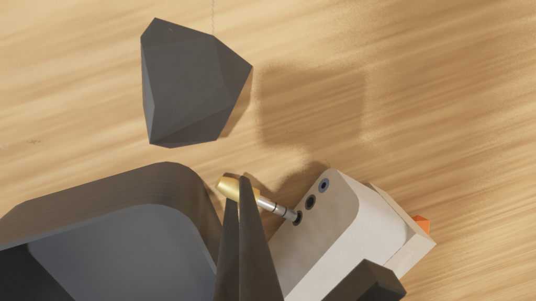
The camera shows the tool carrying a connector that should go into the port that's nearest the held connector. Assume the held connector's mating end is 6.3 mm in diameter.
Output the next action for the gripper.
It's lined up and straight, so guide it straight in.
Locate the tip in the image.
x=295, y=216
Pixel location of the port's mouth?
x=297, y=218
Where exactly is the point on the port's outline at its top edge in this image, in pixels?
x=299, y=212
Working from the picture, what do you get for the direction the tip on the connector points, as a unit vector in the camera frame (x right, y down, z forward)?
[0.83, 0.44, 0.35]
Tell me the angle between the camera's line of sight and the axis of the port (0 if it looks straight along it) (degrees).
58 degrees
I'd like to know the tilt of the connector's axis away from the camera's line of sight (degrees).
58 degrees
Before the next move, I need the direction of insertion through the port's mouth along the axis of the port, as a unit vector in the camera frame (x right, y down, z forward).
[0.83, 0.44, 0.35]
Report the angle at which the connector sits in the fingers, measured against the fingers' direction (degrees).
90 degrees
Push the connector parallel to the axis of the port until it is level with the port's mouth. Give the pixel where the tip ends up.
x=297, y=217
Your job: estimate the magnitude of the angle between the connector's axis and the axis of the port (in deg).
0 degrees
